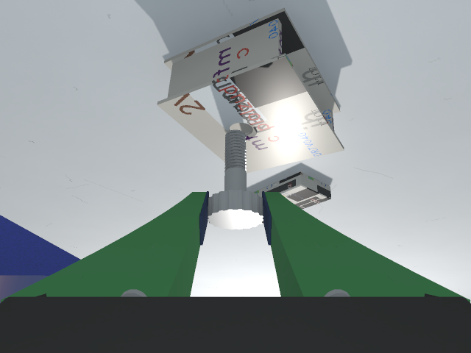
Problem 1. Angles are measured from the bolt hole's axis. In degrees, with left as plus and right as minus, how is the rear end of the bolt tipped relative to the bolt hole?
-2°
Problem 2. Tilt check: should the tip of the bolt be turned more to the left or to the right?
right
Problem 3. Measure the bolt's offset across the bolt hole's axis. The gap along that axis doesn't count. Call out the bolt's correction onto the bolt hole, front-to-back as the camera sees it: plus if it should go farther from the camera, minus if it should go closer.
-2 mm
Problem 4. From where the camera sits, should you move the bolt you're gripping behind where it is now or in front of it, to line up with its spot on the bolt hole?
In front
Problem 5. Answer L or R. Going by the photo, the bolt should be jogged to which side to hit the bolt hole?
R
